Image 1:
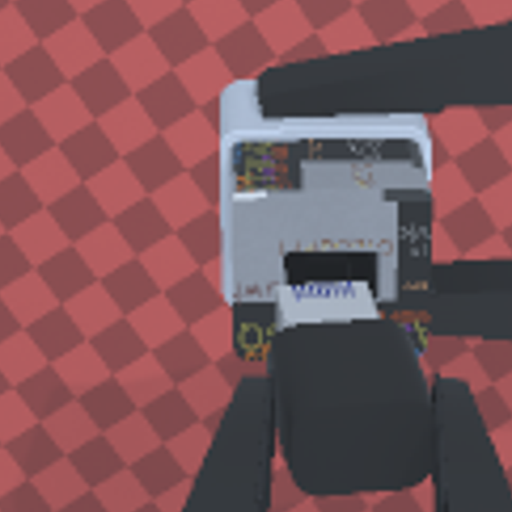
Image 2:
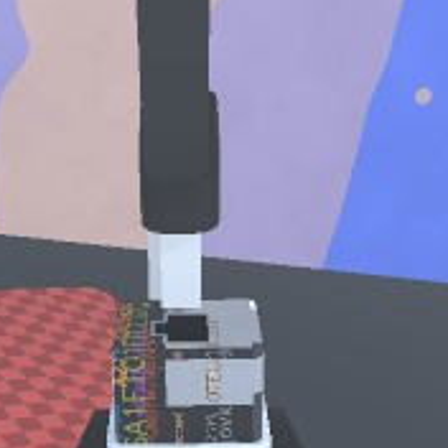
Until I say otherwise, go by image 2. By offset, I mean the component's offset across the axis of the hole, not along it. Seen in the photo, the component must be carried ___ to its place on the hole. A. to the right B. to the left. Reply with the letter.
A
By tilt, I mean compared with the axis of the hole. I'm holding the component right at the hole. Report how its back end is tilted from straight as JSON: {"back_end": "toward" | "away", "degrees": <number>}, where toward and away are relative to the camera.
{"back_end": "toward", "degrees": 6}
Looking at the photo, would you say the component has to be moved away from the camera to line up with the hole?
No
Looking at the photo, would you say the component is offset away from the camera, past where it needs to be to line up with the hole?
Yes
